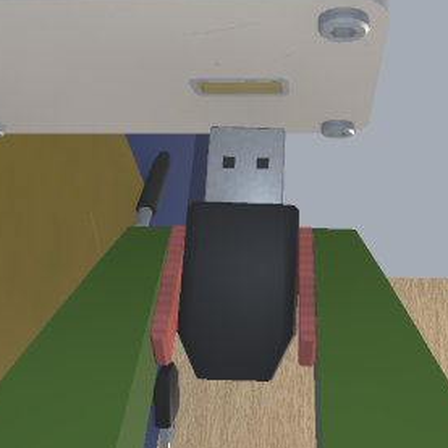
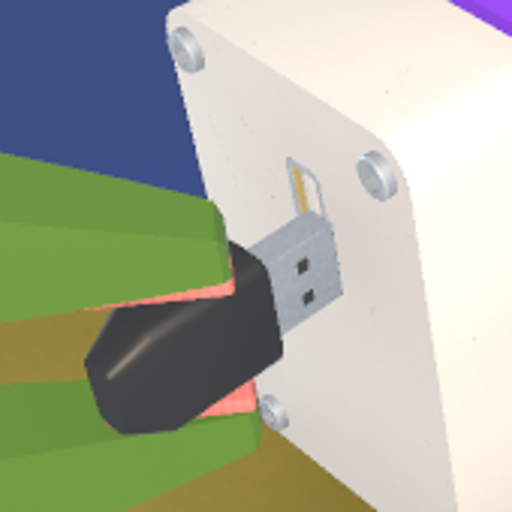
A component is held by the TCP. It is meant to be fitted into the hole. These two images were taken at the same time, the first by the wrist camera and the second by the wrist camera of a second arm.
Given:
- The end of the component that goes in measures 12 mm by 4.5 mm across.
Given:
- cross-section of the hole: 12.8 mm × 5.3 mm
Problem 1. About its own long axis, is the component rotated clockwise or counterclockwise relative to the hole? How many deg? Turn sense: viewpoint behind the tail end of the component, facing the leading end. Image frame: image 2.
4° clockwise

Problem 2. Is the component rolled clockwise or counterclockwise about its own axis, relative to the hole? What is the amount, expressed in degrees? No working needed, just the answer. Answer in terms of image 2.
4° clockwise

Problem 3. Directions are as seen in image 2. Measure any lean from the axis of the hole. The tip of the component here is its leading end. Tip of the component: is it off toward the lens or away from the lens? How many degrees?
Away from the lens, 3°

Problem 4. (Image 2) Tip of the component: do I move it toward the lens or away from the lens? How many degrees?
Toward the lens, 3°

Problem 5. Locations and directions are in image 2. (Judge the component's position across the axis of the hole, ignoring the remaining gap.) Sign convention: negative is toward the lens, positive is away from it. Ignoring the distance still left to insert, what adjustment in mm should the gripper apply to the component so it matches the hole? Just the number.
7.0

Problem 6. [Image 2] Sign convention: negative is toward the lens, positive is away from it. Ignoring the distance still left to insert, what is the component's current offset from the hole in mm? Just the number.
-7.0

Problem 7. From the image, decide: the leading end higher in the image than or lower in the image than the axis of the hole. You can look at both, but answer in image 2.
lower
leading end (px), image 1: x=248, y=130
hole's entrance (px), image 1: x=240, y=87
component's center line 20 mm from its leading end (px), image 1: x=241, y=259
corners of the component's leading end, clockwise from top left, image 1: x=210, y=125, x=285, y=128, x=285, y=134, x=213, y=132
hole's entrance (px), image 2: x=310, y=212
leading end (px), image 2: x=327, y=251
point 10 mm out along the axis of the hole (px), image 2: x=249, y=245
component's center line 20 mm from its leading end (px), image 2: x=207, y=330
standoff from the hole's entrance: 4.0 mm
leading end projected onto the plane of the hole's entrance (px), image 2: x=351, y=238
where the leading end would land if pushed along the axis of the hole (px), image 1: x=249, y=107
